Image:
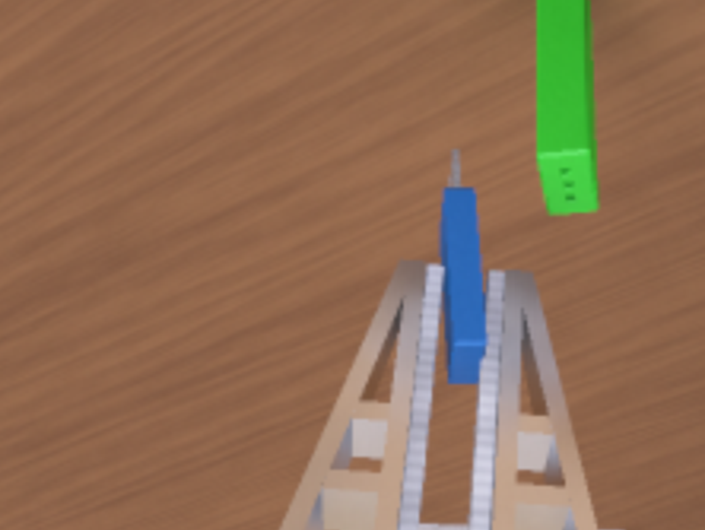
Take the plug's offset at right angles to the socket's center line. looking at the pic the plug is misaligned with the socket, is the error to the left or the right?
to the left

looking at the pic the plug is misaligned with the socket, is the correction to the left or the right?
to the right

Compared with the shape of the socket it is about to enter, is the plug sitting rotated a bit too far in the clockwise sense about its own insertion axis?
Yes

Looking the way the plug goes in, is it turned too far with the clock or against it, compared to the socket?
With it

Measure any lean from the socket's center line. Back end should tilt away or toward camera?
toward

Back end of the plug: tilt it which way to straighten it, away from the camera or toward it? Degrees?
Toward the camera, 3°

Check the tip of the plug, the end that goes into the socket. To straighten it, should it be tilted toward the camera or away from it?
Away from it

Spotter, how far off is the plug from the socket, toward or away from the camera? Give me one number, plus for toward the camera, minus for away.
+7 mm

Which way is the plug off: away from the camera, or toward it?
toward

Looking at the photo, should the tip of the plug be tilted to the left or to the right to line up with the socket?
To the right.

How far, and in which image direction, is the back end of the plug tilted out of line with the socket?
6° to the right
